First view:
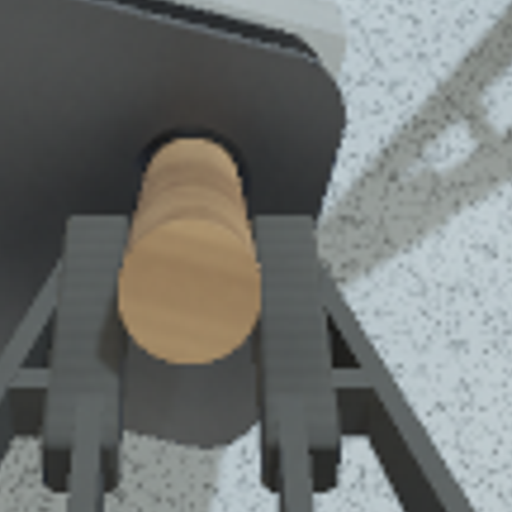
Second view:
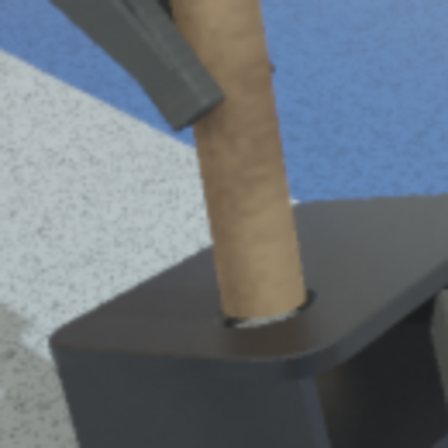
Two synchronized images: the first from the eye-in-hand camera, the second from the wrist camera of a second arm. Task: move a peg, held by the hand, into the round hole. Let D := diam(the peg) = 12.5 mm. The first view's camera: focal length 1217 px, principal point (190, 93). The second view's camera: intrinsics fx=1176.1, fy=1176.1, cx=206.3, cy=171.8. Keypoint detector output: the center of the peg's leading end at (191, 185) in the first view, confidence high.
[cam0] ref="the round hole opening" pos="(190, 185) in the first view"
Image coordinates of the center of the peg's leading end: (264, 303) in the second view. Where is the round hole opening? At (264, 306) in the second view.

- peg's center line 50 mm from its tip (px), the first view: (189, 278)
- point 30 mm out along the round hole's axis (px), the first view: (189, 254)
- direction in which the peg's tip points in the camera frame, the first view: [0.00, -0.09, 1.00]
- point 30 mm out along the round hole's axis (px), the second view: (218, 113)
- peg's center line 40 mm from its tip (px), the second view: (221, 39)
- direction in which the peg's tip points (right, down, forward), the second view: [0.16, 0.96, 0.22]
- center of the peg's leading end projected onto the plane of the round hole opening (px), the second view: (265, 306)
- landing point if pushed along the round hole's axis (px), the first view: (191, 184)
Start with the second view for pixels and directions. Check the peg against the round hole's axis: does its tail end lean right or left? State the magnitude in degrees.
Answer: right, 4°
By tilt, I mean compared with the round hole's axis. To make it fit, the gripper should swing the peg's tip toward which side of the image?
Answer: Right
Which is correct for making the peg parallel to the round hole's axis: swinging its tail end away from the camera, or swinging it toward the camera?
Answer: away
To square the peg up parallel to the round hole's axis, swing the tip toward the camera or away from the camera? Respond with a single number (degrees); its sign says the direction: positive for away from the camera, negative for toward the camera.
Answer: -2
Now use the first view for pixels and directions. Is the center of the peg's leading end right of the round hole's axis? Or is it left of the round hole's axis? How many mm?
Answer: 0 mm
